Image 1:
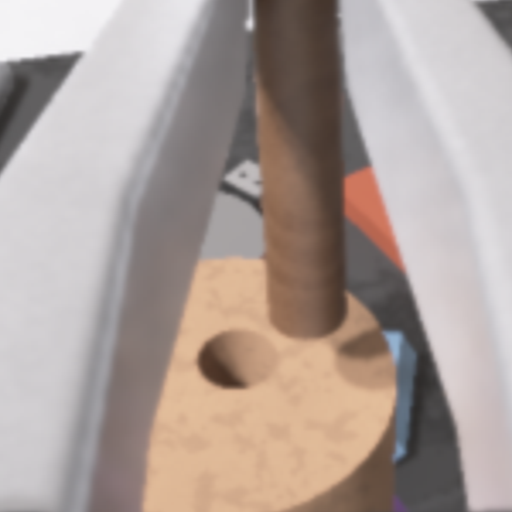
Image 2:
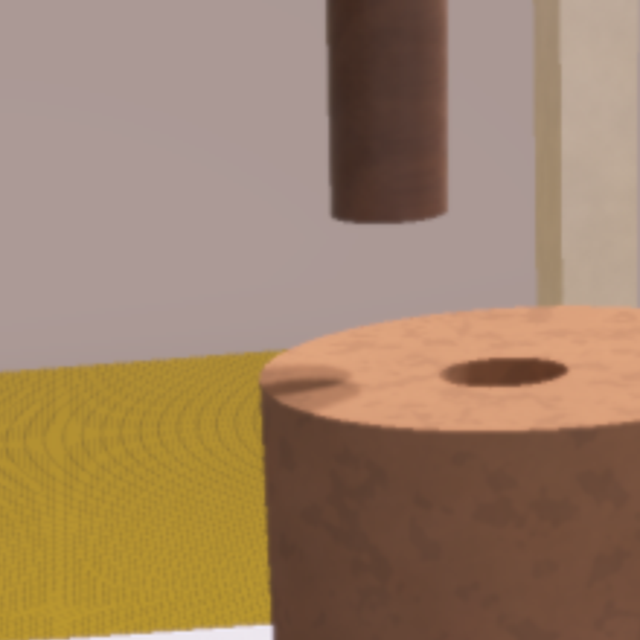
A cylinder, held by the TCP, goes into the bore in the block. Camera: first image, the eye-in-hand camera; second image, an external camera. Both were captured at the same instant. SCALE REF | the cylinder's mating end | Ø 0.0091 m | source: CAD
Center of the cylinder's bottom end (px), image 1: [307, 311]
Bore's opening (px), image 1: [237, 358]
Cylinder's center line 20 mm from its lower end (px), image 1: [301, 167]
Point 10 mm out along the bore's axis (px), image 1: [234, 294]
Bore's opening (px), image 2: [503, 372]
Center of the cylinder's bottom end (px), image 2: [388, 212]
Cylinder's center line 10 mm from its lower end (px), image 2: [387, 81]
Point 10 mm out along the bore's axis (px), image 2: [501, 242]
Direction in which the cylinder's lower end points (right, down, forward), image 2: [0.07, 0.93, 0.36]
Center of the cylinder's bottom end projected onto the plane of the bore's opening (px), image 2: [393, 361]
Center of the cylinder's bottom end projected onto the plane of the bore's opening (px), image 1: [308, 389]

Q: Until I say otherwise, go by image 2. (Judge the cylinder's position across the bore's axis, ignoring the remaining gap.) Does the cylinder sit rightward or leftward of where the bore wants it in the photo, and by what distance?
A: Leftward, 8 mm

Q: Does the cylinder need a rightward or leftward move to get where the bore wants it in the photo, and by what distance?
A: Rightward, 8 mm

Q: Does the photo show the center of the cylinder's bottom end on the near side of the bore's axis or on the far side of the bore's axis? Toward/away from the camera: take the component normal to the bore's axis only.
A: Far side

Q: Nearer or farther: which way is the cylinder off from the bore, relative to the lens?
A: Farther

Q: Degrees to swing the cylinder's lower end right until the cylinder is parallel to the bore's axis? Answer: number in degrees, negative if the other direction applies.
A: 1

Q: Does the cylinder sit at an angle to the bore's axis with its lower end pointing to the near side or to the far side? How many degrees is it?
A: 1° to the far side
